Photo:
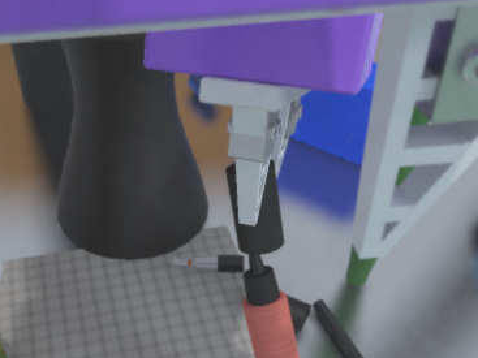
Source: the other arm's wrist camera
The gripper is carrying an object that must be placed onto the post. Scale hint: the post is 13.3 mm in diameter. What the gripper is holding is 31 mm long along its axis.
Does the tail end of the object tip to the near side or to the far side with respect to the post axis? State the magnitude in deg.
near side, 7 degrees
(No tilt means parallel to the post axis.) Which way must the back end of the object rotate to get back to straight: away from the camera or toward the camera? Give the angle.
Away from the camera, 7°
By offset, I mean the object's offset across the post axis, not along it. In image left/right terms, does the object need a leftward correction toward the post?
Yes
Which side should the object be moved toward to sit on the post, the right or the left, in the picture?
left
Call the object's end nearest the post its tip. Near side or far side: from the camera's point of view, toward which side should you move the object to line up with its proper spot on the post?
Far side
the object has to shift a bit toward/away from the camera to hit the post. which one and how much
away, 4 mm
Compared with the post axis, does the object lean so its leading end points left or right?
left
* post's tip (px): [253, 253]
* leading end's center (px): [261, 245]
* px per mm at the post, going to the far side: 0.8
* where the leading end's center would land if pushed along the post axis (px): [263, 254]
